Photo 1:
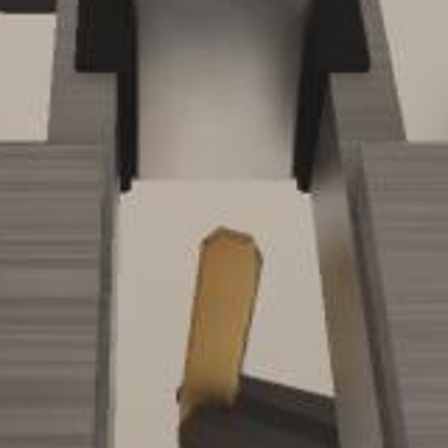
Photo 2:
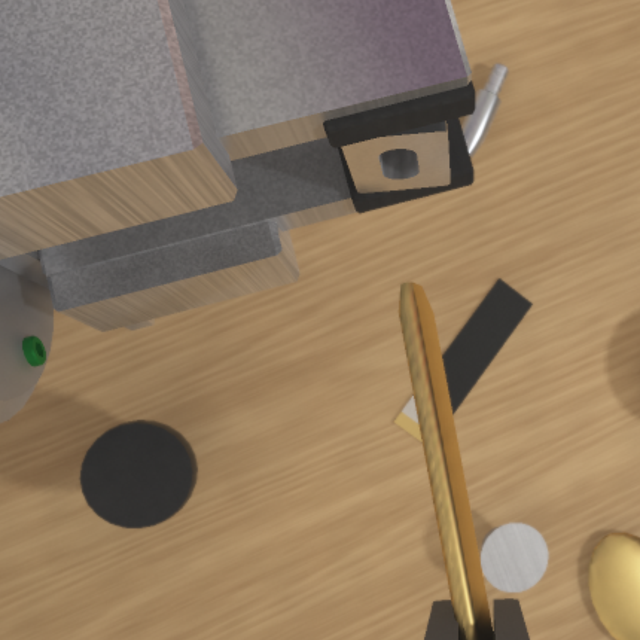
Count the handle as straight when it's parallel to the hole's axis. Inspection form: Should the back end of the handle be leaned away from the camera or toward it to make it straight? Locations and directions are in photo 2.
The back end should be leaned 3° toward the camera.
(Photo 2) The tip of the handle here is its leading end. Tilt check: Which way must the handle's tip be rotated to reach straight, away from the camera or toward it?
The tip must be rotated 3° away from the camera.
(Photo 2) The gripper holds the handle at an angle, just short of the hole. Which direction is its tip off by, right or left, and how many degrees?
Left, 5 degrees
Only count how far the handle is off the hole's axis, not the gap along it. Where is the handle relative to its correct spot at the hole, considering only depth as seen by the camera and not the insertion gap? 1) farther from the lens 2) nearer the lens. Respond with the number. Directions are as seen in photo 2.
2
